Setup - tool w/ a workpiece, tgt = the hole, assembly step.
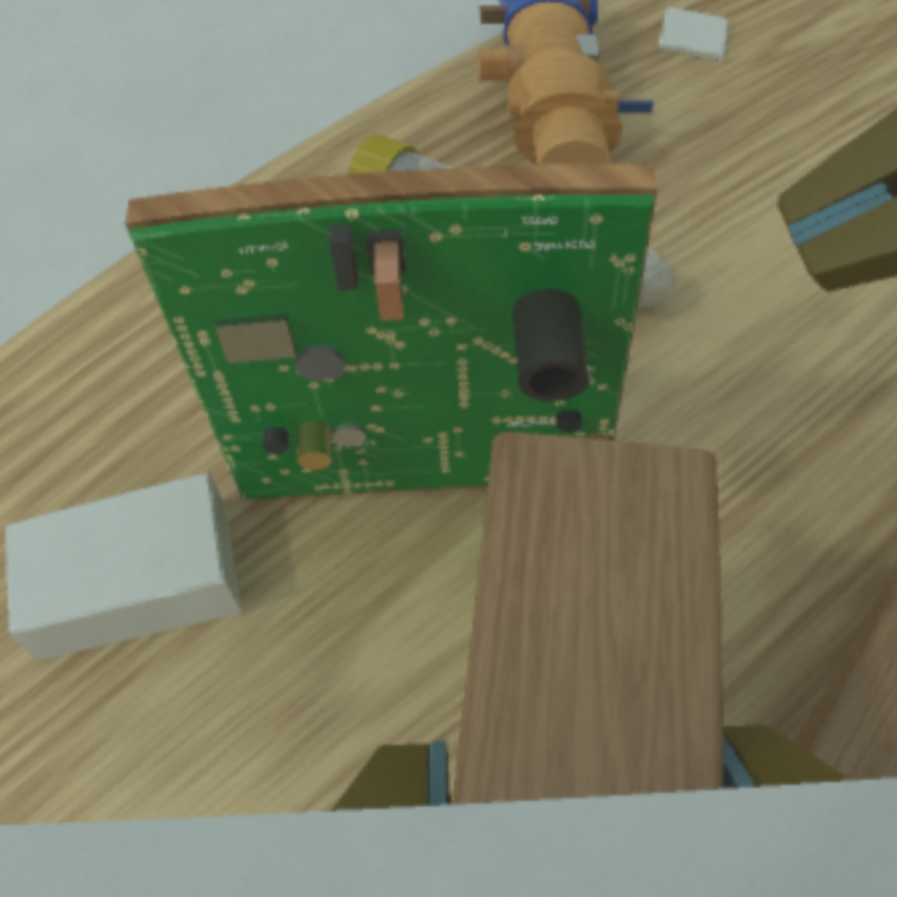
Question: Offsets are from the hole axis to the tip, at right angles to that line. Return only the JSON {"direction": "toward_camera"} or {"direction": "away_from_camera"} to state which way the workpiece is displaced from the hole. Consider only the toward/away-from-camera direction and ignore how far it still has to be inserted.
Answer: {"direction": "away_from_camera"}
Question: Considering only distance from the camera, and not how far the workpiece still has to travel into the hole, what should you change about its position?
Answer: Move it closer to the camera
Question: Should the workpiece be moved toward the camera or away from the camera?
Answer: toward the camera
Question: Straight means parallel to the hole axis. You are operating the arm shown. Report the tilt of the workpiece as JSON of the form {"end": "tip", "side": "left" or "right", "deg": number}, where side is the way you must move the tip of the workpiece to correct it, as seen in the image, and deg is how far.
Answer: {"end": "tip", "side": "left", "deg": 6.3}
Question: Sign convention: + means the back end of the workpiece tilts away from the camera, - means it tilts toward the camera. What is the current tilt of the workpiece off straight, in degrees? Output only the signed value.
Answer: -12.1
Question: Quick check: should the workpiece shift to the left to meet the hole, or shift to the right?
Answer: It should shift to the left.
